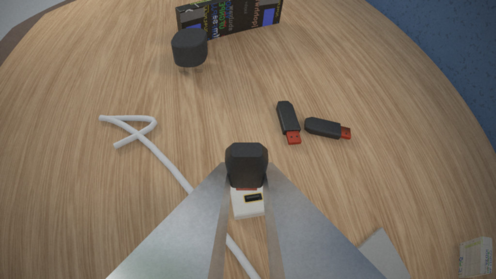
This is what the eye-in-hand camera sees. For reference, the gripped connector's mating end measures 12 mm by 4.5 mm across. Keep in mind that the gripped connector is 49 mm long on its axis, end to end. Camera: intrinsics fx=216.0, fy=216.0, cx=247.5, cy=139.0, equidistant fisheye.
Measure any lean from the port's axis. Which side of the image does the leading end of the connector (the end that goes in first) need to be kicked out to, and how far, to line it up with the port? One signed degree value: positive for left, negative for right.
3°
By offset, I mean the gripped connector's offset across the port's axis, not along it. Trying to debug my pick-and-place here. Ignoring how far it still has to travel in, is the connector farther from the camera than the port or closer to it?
Closer
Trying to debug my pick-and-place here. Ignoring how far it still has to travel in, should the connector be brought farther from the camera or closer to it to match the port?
Farther
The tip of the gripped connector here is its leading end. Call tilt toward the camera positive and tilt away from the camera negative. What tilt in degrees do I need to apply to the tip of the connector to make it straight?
+5°
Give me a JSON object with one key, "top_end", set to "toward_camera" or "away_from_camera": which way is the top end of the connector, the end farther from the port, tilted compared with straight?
{"top_end": "toward_camera"}
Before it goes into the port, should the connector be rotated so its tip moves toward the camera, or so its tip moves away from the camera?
It should be rotated so its tip moves toward the camera.
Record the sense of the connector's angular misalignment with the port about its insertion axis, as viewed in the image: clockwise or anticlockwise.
clockwise
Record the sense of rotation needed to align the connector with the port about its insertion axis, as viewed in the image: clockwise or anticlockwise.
anticlockwise
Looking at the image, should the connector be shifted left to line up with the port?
No
